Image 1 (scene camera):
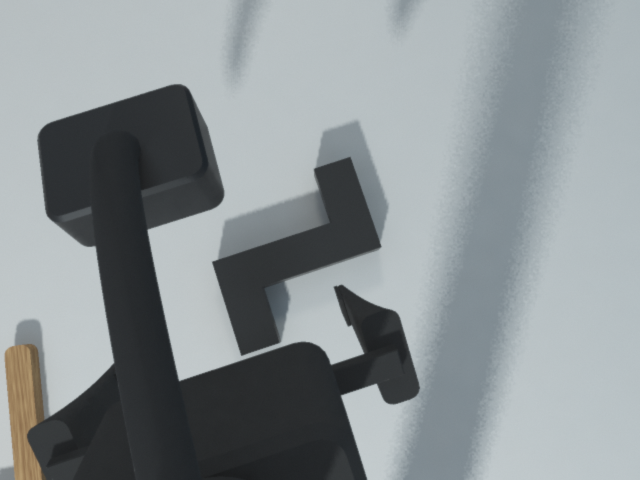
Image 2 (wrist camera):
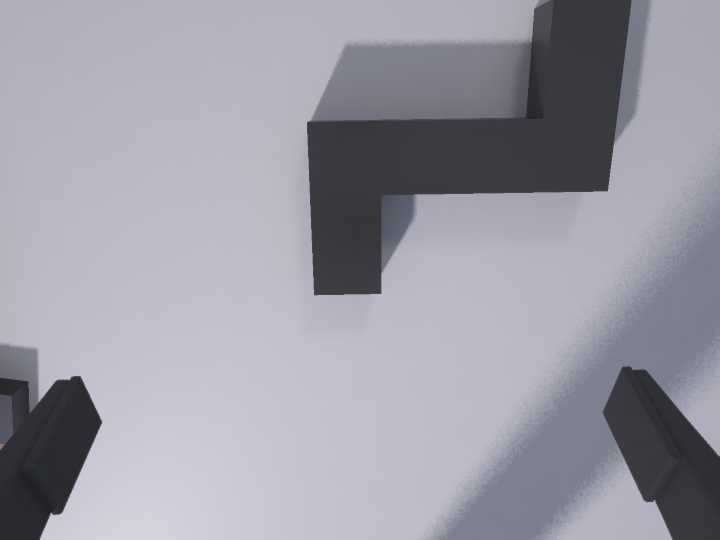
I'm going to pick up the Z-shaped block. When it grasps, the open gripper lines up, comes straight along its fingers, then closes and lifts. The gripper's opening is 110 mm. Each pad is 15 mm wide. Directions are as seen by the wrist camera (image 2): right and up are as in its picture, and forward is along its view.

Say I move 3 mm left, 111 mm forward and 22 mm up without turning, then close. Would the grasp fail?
No

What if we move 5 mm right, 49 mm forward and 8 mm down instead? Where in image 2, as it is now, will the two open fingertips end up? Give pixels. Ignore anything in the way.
(190, 386) and (551, 380)
